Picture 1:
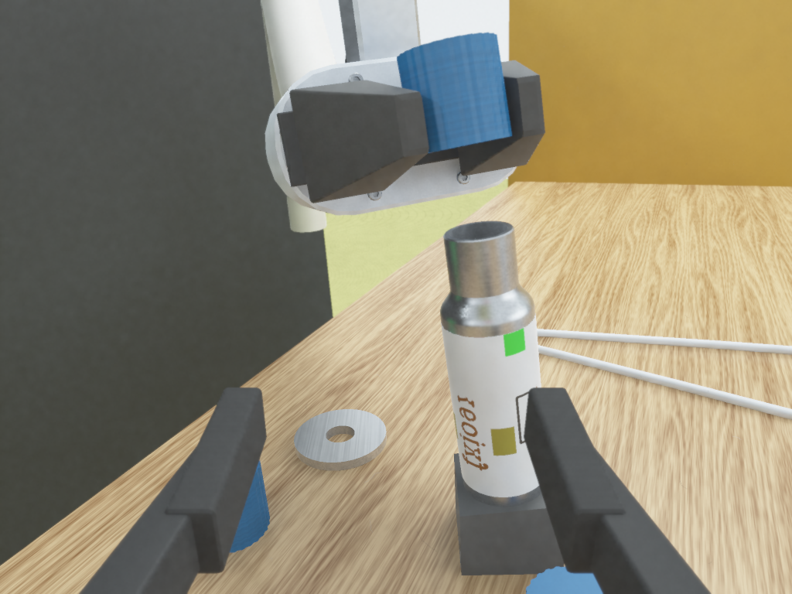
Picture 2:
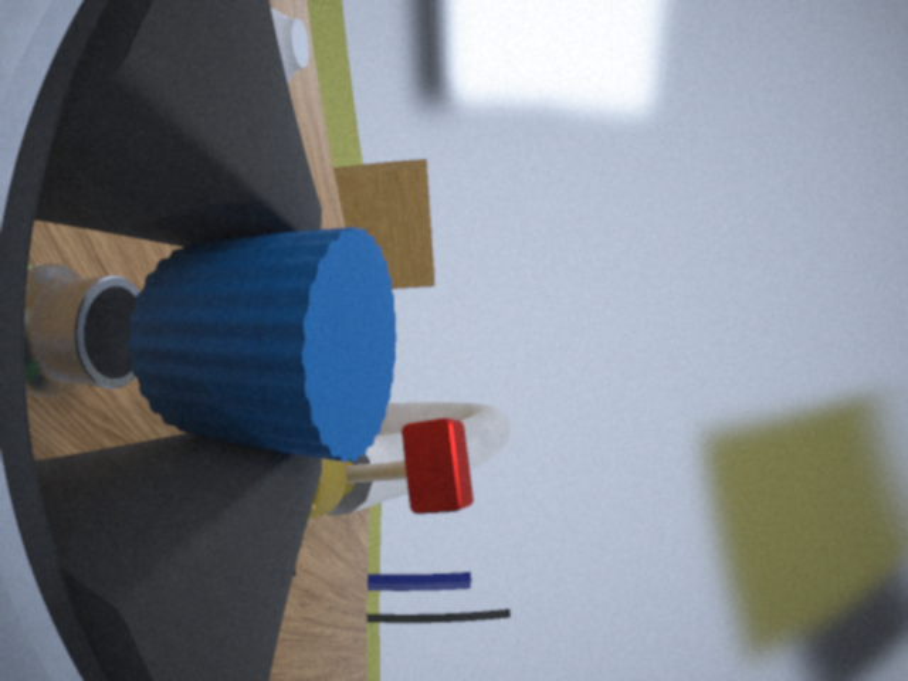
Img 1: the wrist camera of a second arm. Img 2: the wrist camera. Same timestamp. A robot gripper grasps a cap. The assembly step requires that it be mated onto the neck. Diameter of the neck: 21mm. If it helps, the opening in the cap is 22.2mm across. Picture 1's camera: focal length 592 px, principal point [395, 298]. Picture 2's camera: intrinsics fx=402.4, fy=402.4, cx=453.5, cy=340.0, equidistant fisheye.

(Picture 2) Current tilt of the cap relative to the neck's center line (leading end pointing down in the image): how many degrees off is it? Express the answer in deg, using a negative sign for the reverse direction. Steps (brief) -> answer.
Leading end at [201, 338]
20 mm back along its center line: [311, 343]
If it were straight, that would be at [321, 343]
The difference has a component of 0.1 px down in the image
At about 7.68 px/mm, that's 0.1 / 7.68 = 0.0 mm
Its back end leans asin(0.0 / 20) = 0° that way
Final answer: 0
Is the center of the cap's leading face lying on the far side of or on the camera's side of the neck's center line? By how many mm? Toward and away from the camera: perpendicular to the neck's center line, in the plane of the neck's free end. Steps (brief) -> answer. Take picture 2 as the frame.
Picture 2: leading end at [201, 338], neck at [116, 332]
Picture 1: leading end at [462, 146], neck at [478, 230]
Let g be the gap along the axis, d the offset away from picture 2's camera, and s the offset downward in picture 2
s ≈ 0.5 mm
In picture 2 it looks 13.5 mm out along the axis: 0.66 g + 0.75 d = 13.5
In picture 1 it looks 24.4 mm out along the axis: 0.96 g - 0.24 d - 0.1 s = 24.4
Solving: g = 24.6 mm, d = -3.6 mm
Final answer: Camera's side, 3.6 mm
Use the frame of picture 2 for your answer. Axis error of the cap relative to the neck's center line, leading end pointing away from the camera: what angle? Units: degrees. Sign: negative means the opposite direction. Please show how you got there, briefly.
If it were straight, the cap would be seen about 53° from end-on
It's seen about 45° from end-on
Its back end leans 53 - 45 = 8° towards the camera, so its leading end points away from the camera
Final answer: 8
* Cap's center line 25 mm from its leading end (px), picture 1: [447, 54]
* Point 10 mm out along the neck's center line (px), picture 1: [474, 197]
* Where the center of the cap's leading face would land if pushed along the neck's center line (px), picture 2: [103, 334]
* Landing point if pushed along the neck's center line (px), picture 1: [471, 228]
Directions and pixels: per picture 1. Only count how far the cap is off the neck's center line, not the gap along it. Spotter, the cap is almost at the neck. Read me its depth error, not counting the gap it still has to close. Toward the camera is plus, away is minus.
-3.0 mm
